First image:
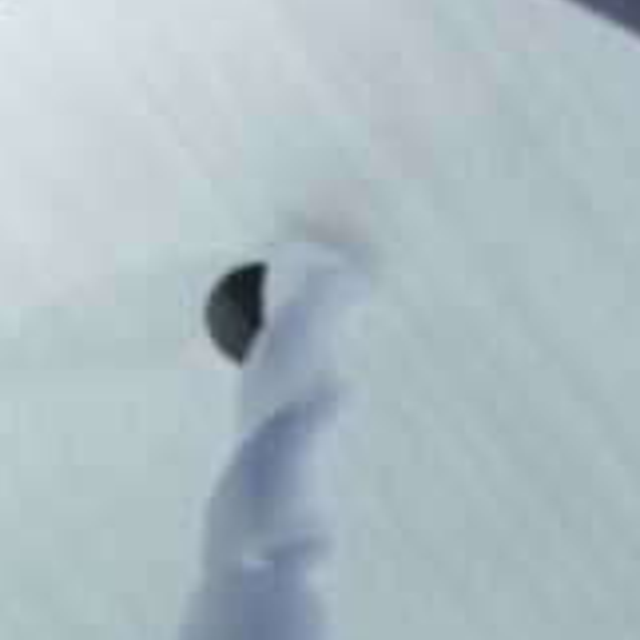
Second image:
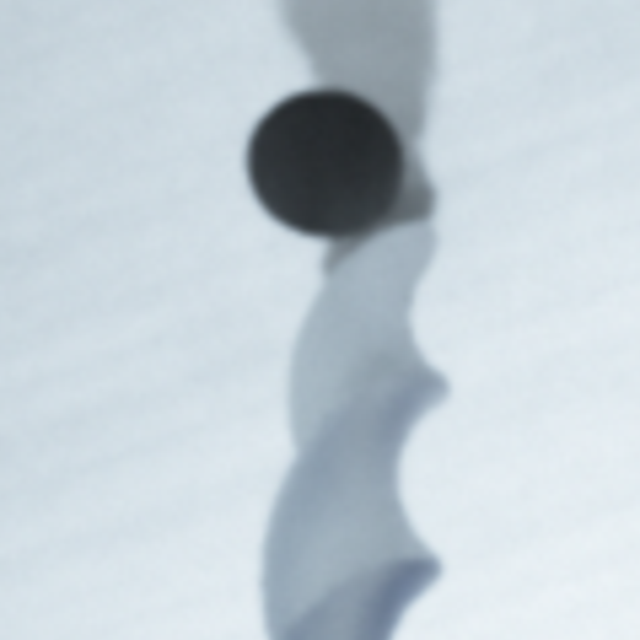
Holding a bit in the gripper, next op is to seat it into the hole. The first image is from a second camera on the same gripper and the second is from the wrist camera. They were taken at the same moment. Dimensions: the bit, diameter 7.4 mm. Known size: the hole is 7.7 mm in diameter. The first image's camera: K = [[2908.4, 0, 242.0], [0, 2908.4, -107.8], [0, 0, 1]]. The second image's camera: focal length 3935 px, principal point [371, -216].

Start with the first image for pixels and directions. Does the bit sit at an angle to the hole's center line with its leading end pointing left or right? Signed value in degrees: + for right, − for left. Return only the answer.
2

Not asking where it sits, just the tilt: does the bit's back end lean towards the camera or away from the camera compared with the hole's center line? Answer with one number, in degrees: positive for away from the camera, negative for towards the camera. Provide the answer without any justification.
-1

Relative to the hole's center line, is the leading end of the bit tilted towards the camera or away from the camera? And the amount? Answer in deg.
1 degree away

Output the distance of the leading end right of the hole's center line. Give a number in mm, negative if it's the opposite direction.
3.6

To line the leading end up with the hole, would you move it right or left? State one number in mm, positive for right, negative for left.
-3.6

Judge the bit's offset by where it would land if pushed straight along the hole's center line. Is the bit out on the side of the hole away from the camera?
No
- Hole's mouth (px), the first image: [263, 316]
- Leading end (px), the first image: [325, 273]
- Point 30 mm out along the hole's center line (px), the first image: [230, 525]
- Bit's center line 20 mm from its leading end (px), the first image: [302, 392]
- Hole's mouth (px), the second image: [324, 163]
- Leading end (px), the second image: [380, 276]
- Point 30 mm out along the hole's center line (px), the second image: [264, 420]
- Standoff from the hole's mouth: 2.0 mm
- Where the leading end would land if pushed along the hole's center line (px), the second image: [383, 261]
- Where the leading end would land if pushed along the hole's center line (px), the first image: [326, 262]

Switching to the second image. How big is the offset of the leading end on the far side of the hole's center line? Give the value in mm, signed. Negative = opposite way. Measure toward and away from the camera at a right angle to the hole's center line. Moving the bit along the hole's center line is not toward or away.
4.3

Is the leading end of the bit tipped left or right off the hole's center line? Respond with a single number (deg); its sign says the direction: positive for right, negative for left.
-2

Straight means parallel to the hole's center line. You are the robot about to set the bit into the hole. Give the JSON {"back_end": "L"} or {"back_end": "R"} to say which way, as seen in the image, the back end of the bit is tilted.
{"back_end": "R"}
